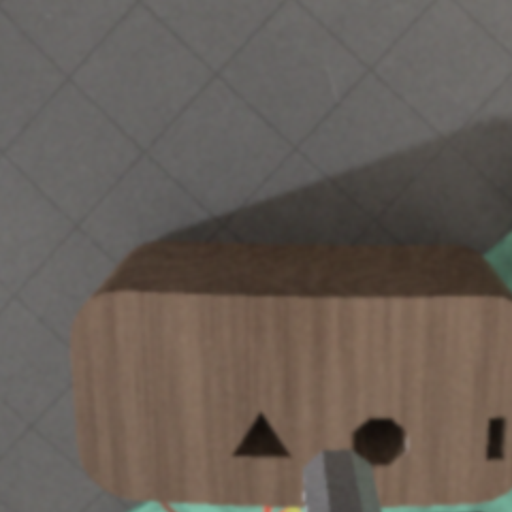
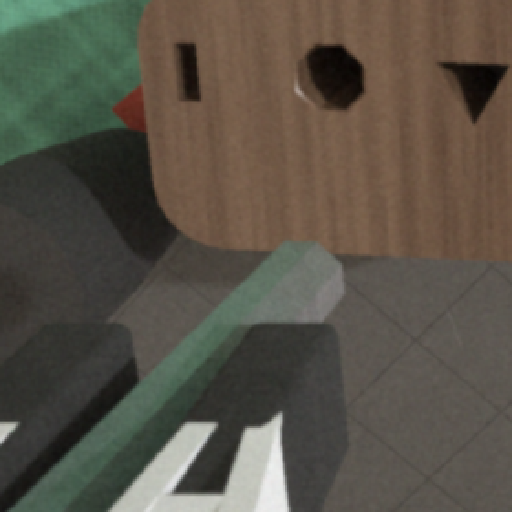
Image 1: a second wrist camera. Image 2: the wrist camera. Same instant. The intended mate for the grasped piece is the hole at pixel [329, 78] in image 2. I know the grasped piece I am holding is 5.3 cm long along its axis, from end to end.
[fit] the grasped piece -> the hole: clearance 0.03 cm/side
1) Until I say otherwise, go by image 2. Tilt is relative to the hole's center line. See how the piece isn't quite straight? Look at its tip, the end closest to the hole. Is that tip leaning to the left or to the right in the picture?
Right

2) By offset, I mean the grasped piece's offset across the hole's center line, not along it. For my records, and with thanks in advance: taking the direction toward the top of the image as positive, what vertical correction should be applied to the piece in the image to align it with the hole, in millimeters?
+13.1 mm

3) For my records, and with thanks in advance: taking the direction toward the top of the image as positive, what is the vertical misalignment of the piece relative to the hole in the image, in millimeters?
-13.1 mm

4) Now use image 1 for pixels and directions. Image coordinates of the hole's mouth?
(380, 442)

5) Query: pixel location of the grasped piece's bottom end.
(337, 477)

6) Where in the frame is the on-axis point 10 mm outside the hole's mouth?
(384, 468)

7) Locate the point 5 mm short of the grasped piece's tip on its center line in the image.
(339, 495)

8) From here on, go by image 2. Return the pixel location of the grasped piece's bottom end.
(306, 275)

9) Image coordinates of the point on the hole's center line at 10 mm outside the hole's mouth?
(305, 97)

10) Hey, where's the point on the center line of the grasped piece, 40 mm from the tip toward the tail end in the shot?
(107, 496)

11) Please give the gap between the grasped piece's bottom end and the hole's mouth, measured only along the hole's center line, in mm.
36.8 mm

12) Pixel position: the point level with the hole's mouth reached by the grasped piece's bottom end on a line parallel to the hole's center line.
(392, 167)

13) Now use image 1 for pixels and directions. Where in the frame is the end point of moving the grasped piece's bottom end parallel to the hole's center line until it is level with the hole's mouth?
(331, 375)

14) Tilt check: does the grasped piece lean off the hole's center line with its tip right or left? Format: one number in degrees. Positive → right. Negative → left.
-2
